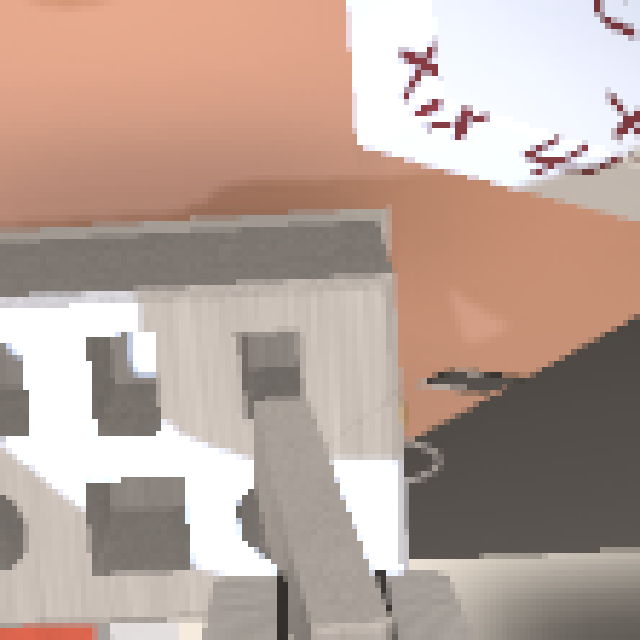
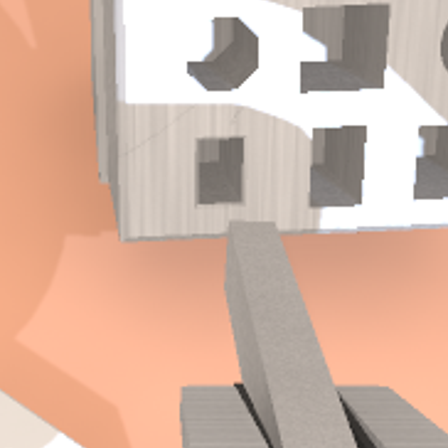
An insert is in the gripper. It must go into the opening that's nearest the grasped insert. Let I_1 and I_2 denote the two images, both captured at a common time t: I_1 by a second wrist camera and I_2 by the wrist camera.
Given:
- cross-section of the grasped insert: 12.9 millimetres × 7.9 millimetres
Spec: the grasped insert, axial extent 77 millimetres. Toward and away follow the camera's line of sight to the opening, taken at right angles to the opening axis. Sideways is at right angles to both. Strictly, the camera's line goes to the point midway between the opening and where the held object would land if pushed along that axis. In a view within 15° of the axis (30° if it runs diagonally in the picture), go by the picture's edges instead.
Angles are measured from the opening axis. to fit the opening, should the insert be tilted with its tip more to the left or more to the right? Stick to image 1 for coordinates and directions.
right
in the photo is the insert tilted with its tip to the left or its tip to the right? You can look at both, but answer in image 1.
left
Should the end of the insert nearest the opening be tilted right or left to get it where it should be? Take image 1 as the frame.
right
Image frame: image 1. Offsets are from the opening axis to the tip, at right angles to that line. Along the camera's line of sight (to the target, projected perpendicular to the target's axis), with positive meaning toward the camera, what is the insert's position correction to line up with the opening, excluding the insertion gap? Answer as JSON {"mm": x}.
{"mm": -2.3}
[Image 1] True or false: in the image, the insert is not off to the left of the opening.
True
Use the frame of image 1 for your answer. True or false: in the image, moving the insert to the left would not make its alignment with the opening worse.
True
